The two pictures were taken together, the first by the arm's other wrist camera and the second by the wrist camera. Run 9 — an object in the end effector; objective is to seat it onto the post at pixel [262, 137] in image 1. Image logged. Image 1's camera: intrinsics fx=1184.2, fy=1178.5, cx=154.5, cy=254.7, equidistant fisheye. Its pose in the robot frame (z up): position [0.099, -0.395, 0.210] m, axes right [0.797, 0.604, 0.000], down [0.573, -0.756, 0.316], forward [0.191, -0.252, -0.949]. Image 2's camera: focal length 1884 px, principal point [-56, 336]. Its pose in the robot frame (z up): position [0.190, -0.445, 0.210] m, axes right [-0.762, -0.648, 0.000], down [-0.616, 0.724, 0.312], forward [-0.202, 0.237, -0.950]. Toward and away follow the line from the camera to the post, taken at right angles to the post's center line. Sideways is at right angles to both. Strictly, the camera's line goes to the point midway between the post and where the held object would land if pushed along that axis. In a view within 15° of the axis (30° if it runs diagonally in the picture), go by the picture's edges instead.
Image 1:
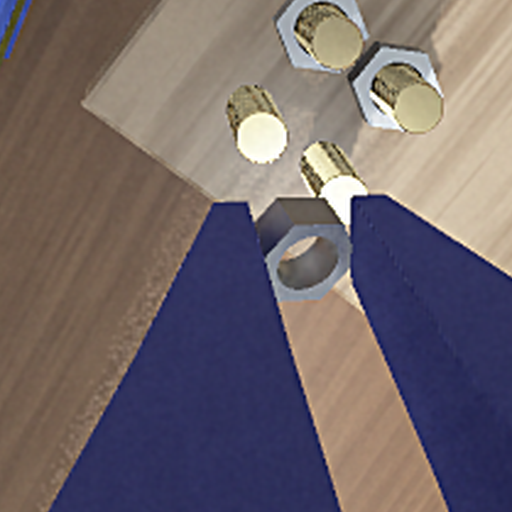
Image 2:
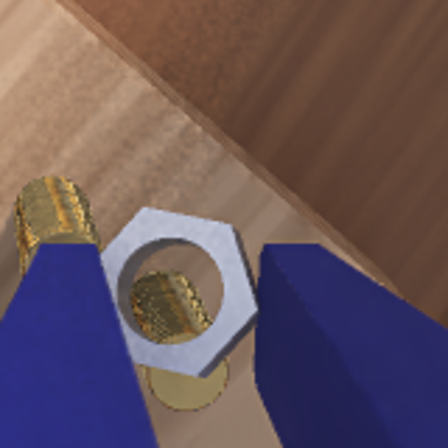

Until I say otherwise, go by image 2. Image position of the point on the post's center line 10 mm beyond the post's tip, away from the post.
[201, 411]
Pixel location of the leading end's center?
[181, 296]
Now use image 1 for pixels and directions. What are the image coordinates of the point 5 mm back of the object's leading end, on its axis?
[303, 255]
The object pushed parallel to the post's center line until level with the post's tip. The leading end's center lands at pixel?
[281, 210]
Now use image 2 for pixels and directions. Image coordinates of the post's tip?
[188, 373]
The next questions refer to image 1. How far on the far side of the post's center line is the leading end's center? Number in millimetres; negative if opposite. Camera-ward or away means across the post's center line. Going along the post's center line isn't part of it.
+11.4
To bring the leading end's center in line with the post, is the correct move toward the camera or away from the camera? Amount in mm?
toward, 11.4 mm
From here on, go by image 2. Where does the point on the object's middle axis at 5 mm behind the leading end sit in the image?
[172, 292]
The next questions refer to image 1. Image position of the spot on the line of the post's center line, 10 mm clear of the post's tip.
[268, 153]
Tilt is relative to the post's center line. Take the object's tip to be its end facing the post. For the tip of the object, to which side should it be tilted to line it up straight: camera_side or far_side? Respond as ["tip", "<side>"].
["tip", "far_side"]
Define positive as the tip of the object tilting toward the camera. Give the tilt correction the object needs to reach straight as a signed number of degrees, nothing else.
-24
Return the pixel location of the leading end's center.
[289, 234]
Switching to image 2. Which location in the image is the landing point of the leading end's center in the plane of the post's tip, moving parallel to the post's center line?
[166, 259]
